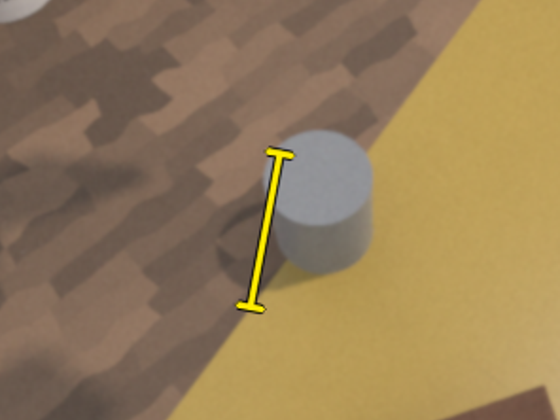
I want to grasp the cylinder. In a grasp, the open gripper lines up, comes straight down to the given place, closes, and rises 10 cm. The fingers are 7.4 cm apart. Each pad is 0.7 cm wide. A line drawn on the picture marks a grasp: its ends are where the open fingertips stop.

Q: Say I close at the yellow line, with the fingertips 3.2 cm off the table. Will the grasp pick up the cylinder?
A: No
